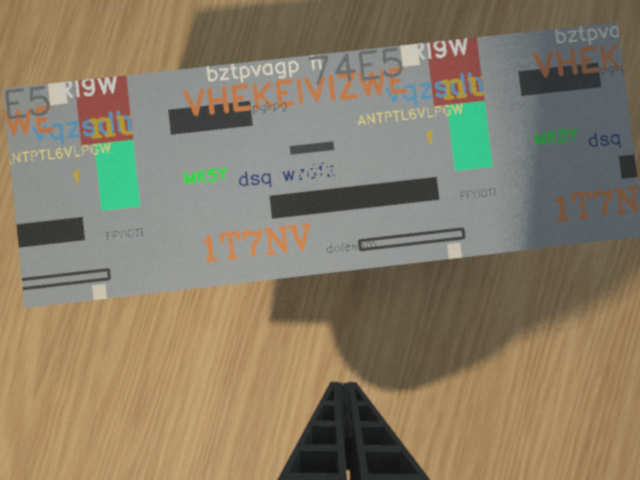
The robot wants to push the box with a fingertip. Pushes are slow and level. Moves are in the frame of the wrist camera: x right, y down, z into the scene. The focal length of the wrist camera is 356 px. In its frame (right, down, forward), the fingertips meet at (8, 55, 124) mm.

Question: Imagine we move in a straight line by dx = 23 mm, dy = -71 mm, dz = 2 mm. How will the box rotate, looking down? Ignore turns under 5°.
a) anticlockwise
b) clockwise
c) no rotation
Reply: a
